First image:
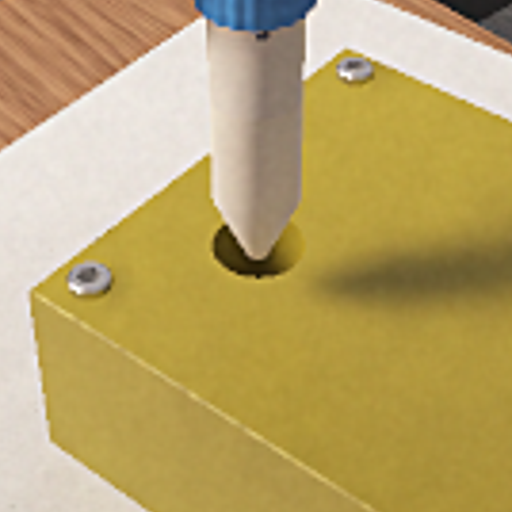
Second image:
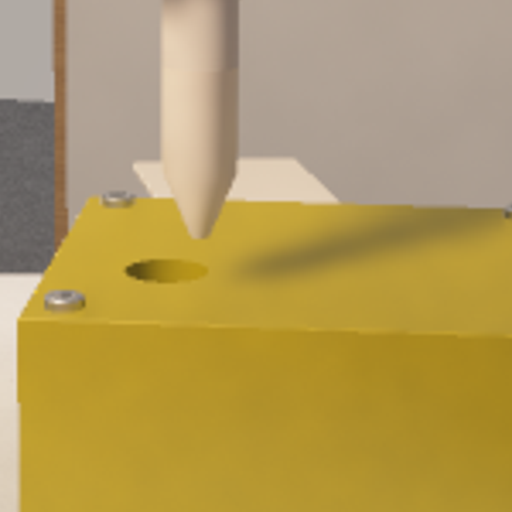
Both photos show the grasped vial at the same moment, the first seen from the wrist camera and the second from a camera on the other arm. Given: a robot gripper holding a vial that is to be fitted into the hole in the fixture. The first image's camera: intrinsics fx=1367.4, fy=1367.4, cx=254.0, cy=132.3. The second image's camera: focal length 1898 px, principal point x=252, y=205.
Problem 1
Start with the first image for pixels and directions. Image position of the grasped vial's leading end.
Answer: x=257, y=251
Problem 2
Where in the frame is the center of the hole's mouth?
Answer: x=258, y=244
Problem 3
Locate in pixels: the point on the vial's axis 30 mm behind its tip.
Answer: x=255, y=49
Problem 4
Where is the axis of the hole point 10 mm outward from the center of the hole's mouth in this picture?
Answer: x=259, y=186
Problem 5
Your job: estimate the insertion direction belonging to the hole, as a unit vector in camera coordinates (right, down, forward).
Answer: [0.00, 0.78, 0.63]
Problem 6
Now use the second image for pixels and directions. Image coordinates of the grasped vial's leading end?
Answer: x=200, y=236
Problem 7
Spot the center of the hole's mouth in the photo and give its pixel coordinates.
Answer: x=166, y=270
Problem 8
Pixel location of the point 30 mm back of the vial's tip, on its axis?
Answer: x=200, y=24
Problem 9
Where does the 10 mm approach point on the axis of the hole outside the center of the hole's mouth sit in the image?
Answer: x=167, y=203
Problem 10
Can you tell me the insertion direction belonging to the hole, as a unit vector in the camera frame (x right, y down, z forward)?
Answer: [-0.02, 0.97, 0.25]
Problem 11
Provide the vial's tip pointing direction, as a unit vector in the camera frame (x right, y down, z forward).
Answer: [-0.01, 0.97, 0.25]
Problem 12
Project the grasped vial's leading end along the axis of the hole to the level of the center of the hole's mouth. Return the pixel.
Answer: x=199, y=285
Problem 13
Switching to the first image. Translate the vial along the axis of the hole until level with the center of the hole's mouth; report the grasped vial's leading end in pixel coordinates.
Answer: x=257, y=293
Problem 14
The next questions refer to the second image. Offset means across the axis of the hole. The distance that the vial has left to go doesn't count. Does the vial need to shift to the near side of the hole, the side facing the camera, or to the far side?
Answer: far
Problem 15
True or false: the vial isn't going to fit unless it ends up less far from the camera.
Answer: False
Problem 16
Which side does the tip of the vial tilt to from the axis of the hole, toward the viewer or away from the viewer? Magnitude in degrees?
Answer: 0°
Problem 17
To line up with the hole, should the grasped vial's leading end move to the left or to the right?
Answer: Left
